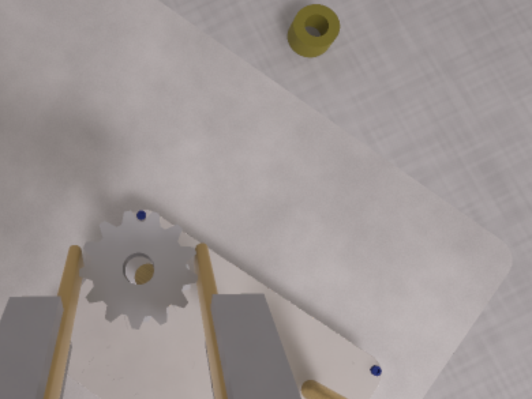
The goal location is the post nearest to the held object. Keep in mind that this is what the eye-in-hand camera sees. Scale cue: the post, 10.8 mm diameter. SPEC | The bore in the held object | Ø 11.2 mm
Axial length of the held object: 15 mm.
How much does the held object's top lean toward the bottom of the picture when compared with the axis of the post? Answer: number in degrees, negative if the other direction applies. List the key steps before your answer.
Bottom at [139, 270]
10 mm back along its center line: [138, 269]
If it were straight, that would be at [138, 269]
The difference has a component of 0.0 px toward the bottom of the picture
At about 2.75 px/mm, that's 0.0 / 2.75 = 0.0 mm
Its top leans asin(0.0 / 10) = 0° that way
So: 0
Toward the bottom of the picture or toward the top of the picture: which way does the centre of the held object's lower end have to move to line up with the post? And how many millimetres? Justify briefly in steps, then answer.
Bottom at [139, 270], post at [148, 277]
Gap along the axis ≈ 1.6 mm
Pushed straight on, it lands at [139, 270]
Its miss has a component of 6.3 px toward the top of the picture
Scale that way ≈ 2.53 px/mm
Offset = 6.3 / 2.53 = 2.5 mm
So: 2.5 mm down
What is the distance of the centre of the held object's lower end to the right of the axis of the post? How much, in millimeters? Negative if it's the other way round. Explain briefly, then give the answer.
Bottom at [139, 270], post at [148, 277]
Gap along the axis ≈ 1.6 mm
Pushed straight on, it lands at [139, 270]
Its miss has a component of 8.5 px left
Scale that way ≈ 2.54 px/mm
Offset = 8.5 / 2.54 = 3.3 mm
So: -3.3
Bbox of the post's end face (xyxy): [134, 263, 161, 290]
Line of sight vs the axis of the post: 2°
